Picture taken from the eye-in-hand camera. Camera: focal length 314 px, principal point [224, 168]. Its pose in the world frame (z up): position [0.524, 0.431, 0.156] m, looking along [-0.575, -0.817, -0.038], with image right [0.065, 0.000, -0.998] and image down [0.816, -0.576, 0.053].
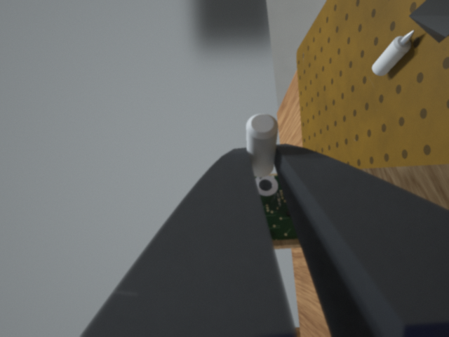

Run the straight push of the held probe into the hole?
Not yet. Tilt the held probe's rear end 3° right and 7° away from the camera, pivoting on its leading end. Shift the held probe 3.6 mm right and 1.9 mm towards the camera. Then slide it straight in.

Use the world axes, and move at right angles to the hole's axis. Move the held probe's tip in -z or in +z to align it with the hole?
-z

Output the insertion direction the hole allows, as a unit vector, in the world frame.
[0.00, -1.00, 0.00]

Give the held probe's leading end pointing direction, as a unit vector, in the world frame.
[-0.10, -0.99, -0.09]

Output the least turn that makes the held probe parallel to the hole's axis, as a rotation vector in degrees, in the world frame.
[-5, 0, 6]

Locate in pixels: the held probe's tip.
[260, 178]

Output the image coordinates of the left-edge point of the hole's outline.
[258, 183]

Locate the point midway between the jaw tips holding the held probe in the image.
[260, 155]

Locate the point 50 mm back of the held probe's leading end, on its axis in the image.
[262, 124]

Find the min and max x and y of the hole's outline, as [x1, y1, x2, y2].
[258, 179, 272, 190]

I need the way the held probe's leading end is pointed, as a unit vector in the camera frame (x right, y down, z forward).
[0.08, 0.49, 0.87]

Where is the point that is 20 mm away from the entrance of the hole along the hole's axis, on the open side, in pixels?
[269, 164]

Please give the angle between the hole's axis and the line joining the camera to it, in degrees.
33°

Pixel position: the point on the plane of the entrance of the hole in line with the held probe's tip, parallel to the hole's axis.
[259, 181]
